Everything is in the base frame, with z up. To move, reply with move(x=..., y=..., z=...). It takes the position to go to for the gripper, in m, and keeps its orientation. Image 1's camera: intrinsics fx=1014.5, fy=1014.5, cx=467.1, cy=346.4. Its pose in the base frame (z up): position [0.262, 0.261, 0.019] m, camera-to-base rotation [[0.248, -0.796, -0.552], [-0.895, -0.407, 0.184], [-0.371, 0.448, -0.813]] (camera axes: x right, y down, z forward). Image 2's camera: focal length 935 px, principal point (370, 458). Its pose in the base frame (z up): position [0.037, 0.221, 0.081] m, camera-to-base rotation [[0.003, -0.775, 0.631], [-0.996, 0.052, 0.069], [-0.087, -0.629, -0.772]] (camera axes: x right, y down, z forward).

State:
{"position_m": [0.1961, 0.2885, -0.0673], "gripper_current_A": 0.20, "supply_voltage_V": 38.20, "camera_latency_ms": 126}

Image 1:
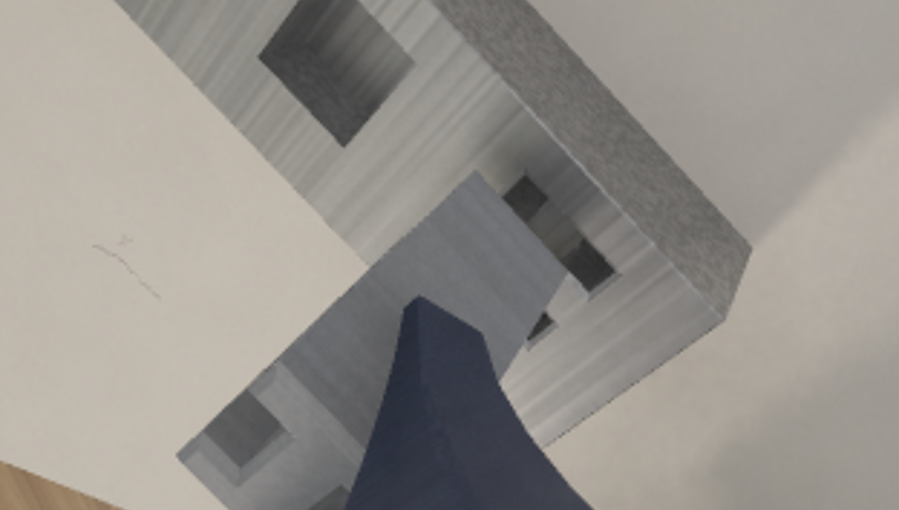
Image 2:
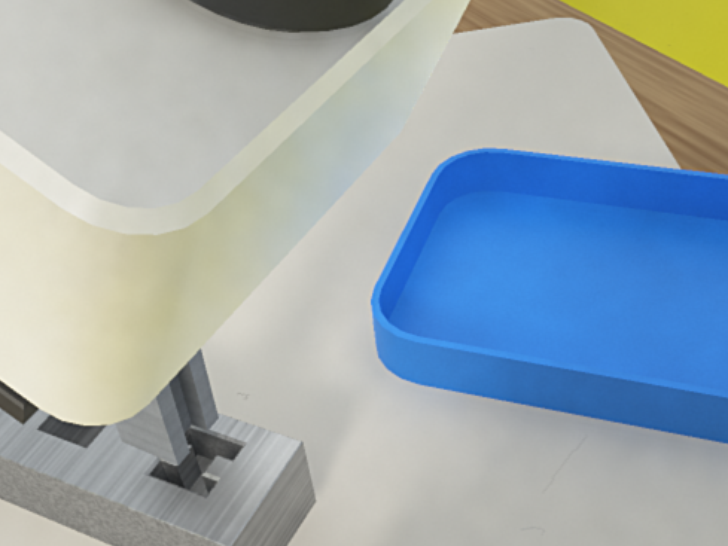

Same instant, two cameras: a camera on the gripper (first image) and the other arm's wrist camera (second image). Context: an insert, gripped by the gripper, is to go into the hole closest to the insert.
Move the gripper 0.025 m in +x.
move(x=0.2211, y=0.2885, z=-0.0673)
